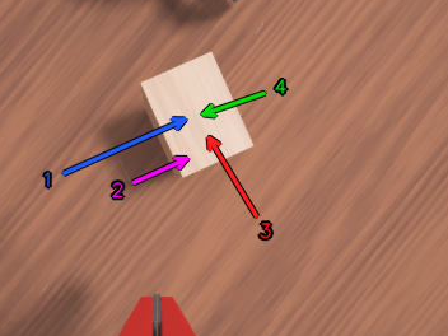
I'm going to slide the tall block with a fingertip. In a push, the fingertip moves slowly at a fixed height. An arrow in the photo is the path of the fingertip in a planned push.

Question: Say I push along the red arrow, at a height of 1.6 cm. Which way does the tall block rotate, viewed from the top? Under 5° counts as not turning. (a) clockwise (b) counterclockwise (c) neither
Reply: b
